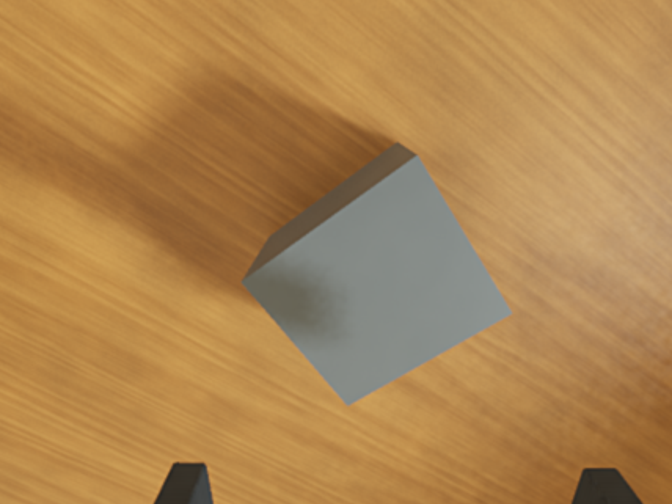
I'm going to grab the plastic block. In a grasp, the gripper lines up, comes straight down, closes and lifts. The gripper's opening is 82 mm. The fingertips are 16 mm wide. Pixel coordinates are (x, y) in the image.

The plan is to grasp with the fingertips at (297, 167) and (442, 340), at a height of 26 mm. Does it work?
Yes.
